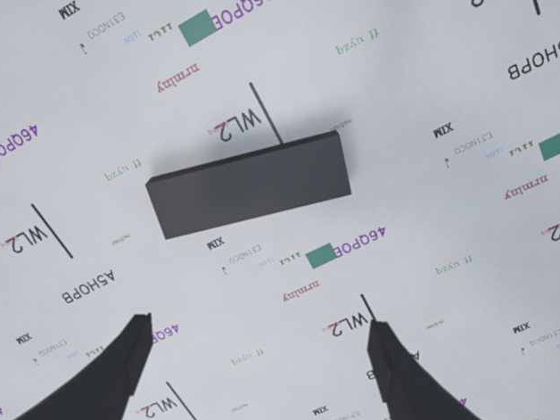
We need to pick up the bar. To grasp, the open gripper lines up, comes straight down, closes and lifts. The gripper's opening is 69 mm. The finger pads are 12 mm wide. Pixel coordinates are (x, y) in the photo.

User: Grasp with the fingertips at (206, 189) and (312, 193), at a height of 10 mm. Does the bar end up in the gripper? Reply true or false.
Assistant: false
